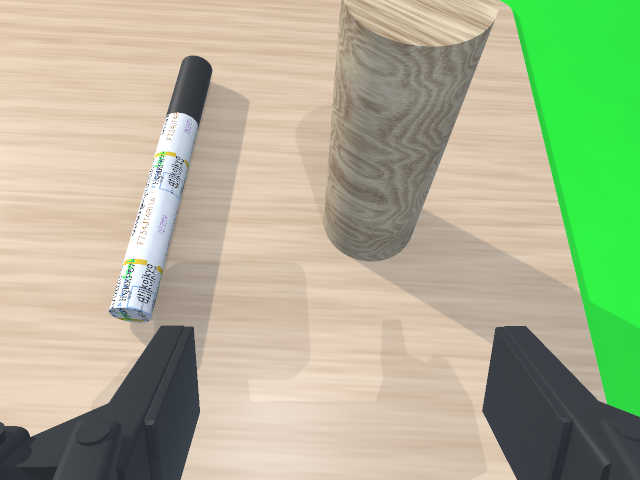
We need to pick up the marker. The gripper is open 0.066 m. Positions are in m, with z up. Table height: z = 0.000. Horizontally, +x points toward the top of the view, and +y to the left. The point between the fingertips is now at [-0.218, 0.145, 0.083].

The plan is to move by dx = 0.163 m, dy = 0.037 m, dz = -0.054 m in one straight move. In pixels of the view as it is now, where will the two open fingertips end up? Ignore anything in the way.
[180, 60] and [318, 63]

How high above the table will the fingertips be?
0.029 m

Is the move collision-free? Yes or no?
No
